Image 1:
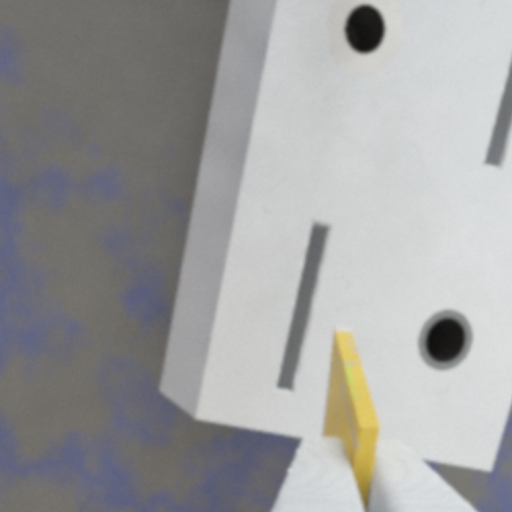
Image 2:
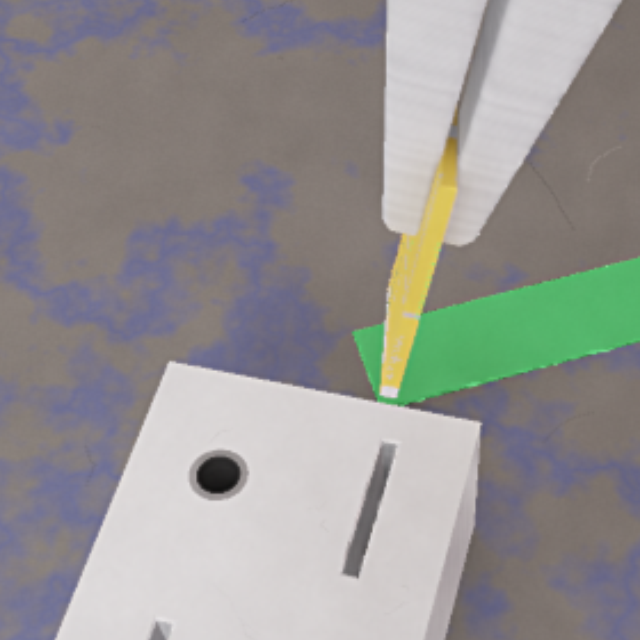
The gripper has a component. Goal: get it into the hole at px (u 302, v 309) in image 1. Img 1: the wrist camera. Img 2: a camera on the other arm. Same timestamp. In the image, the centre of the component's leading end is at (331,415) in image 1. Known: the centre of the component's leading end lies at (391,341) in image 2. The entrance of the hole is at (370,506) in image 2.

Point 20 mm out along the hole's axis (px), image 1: (347,318)
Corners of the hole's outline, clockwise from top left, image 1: (313,222), (329,226), (292,391), (276,388)
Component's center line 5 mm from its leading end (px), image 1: (334,430)
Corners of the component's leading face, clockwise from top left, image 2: (387,287), (401,290), (395,399), (380,396)
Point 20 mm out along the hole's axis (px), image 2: (364,432)
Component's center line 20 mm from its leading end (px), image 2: (425,218)
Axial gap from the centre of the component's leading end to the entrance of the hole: 24.9 mm
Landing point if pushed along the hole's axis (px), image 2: (395,441)
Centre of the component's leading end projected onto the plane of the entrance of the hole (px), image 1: (279,390)

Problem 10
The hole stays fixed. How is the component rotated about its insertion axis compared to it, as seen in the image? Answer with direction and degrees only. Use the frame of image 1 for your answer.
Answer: counterclockwise 11 degrees

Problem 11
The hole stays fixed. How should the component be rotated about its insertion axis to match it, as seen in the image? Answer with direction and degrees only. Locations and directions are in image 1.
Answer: clockwise 11 degrees

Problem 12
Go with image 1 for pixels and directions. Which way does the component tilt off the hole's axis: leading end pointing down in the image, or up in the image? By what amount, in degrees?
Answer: 17° up

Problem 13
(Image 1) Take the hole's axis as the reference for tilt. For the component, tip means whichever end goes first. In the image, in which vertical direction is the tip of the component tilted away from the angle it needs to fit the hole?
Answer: Up

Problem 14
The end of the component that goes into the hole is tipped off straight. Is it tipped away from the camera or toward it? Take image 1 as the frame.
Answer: away

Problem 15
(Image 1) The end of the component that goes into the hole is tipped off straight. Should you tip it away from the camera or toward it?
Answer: toward
